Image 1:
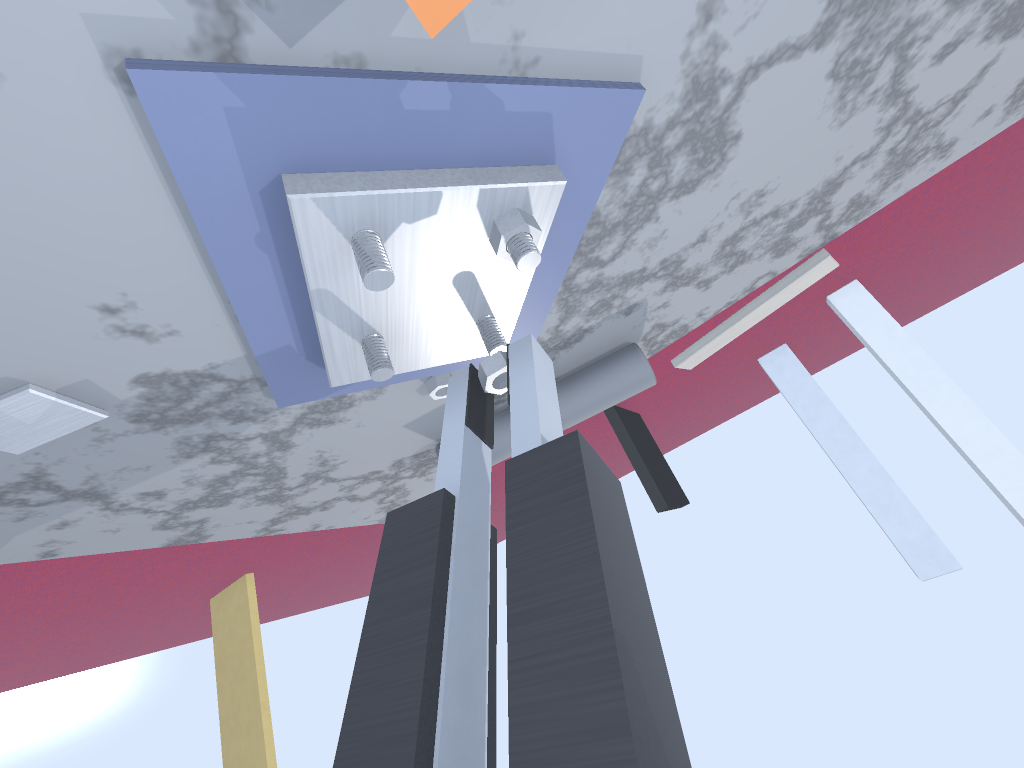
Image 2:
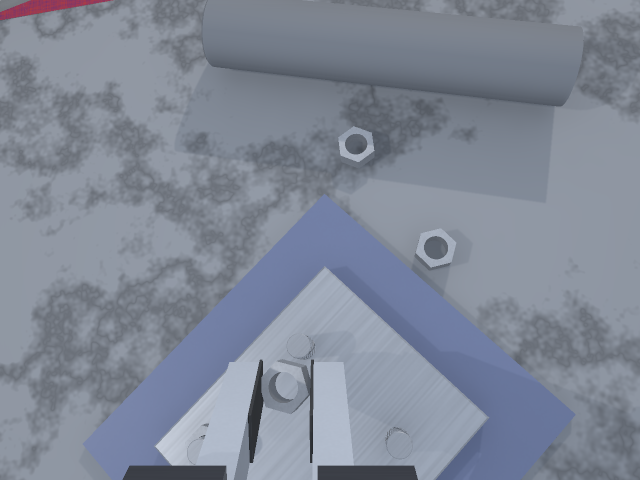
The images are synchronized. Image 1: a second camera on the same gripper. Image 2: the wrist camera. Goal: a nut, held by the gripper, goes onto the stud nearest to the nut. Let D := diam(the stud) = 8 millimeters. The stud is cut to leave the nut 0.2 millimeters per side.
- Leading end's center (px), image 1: x=496, y=365
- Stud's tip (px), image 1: x=499, y=352
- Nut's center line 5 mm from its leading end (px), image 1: x=502, y=376
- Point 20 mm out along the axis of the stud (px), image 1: x=519, y=398
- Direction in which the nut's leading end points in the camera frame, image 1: [-0.40, -0.74, 0.54]
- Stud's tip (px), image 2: x=298, y=345
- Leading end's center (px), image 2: x=289, y=384
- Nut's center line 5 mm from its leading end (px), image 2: x=284, y=386
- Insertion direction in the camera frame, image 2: [0.10, 0.24, 0.97]
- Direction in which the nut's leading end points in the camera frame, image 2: [0.21, 0.13, 0.97]
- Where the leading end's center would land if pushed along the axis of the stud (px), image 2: x=294, y=383
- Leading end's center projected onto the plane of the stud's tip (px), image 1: x=485, y=340

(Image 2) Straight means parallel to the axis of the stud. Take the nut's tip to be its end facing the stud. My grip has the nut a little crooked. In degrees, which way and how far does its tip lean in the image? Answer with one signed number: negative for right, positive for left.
-7°

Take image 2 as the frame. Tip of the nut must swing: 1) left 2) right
1

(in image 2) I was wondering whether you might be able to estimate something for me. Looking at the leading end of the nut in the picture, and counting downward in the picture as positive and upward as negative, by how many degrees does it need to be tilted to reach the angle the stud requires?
+6°

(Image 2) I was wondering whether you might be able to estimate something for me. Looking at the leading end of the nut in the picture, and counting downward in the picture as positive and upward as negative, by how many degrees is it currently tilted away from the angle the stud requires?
-6°

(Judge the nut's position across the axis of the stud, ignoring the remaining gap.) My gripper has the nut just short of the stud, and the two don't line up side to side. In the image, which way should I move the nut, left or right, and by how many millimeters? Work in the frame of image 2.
Right, 1 mm

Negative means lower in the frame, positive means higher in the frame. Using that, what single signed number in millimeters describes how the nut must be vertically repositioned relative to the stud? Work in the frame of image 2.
+11 mm

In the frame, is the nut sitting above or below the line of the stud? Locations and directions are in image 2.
Below
